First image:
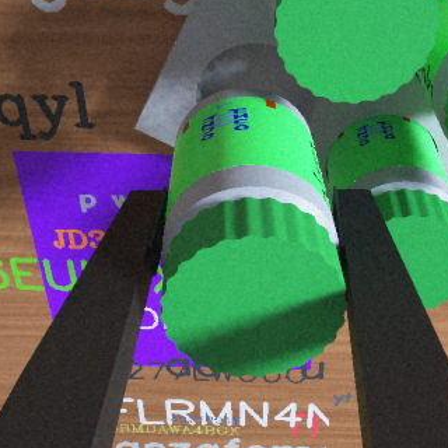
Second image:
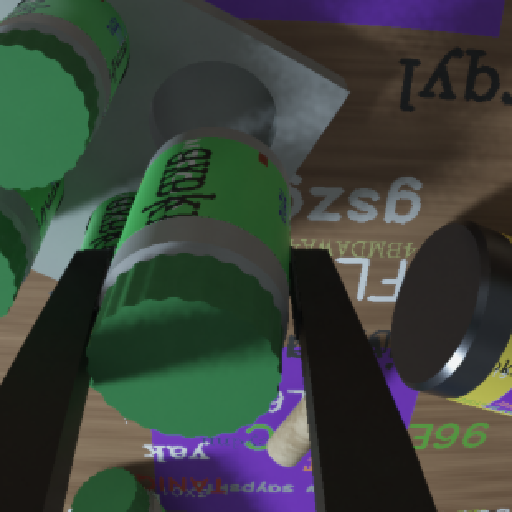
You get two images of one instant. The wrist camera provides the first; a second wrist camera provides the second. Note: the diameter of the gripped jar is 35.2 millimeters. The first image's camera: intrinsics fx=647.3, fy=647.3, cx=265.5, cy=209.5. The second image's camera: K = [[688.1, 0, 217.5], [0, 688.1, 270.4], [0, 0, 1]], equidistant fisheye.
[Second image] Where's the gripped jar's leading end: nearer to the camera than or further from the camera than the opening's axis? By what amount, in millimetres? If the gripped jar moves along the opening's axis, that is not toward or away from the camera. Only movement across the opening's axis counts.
3 mm further
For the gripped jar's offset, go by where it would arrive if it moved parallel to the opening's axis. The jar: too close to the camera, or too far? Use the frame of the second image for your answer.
Too far
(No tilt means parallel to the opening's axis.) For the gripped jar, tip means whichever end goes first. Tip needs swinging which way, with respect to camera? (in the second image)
Away from the camera.
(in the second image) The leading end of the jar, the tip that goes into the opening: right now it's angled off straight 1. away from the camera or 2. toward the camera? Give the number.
2
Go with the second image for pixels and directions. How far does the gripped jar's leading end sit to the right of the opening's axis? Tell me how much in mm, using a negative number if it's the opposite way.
2
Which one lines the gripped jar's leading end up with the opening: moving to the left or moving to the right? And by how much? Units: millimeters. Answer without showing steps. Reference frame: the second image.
2 mm left
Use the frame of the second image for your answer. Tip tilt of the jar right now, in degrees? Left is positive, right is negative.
-4.4°
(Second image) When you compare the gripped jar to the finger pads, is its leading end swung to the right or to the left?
Right
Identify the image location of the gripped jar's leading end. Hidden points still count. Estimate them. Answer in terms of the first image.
(243, 148)
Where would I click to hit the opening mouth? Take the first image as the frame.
(255, 100)
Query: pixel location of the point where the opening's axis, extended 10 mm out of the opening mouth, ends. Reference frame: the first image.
(254, 115)
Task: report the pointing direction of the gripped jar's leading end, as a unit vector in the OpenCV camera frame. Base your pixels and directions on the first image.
[-0.06, -0.55, 0.83]
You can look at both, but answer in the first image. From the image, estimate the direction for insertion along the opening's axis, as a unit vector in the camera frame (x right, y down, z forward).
[0.02, -0.57, 0.82]
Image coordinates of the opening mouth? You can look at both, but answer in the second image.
(212, 121)
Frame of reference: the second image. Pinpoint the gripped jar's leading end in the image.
(217, 189)
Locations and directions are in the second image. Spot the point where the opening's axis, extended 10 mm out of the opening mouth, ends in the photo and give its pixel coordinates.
(212, 136)
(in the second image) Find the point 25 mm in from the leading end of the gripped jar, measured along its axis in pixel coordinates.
(206, 249)
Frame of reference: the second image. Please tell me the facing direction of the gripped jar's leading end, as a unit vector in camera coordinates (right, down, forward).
[0.10, -0.59, 0.80]
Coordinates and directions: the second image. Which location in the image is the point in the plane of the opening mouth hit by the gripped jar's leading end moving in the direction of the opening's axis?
(219, 132)
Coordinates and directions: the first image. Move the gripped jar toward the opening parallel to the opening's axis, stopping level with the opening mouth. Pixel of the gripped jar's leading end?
(249, 91)
